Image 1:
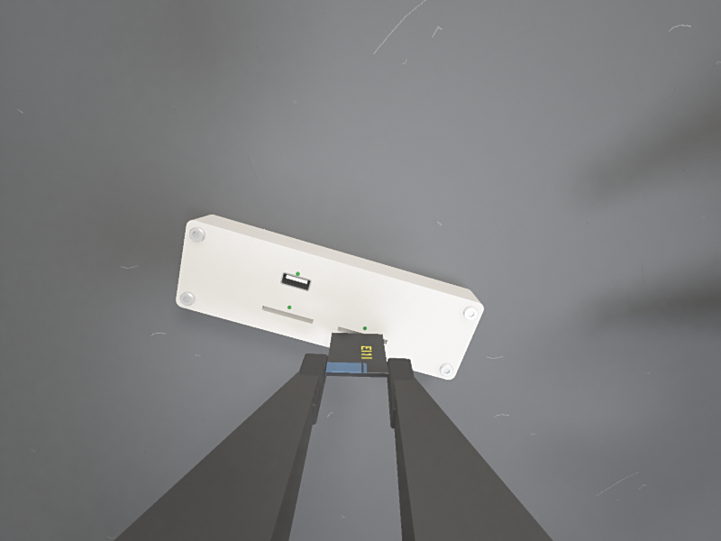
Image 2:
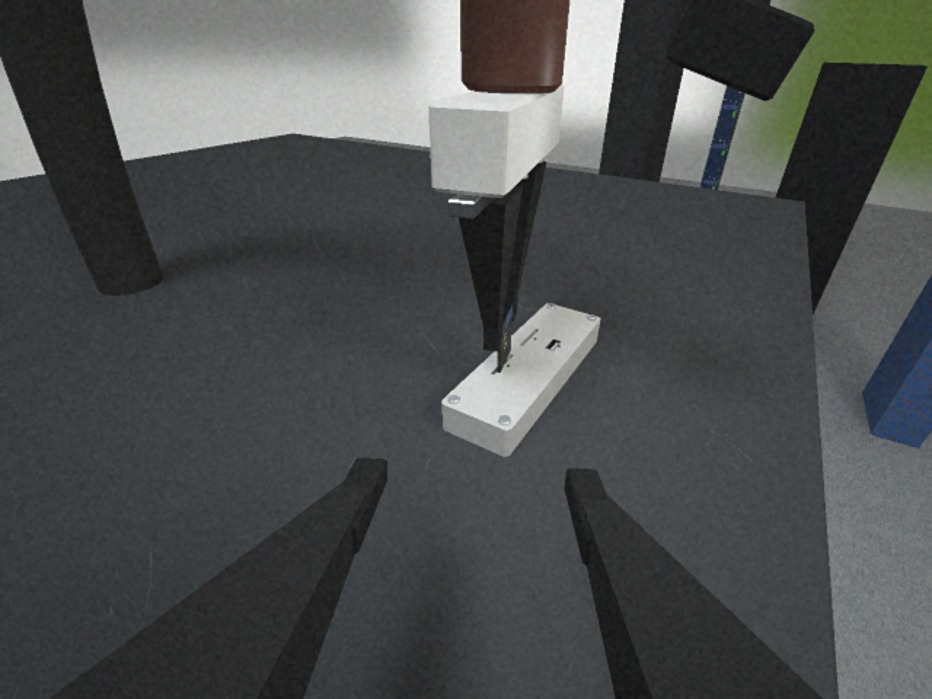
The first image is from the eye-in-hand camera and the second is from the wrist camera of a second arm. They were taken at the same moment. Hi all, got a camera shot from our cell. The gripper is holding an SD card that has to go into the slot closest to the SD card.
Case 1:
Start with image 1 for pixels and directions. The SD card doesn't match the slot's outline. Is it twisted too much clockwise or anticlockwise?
anticlockwise
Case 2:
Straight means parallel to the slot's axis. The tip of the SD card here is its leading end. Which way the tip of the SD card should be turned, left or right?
It should be turned to the right.
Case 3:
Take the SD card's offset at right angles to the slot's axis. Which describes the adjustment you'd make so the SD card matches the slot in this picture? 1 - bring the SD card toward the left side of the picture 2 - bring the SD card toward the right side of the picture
2
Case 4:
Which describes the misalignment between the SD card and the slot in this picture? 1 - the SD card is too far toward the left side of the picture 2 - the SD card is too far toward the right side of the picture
1
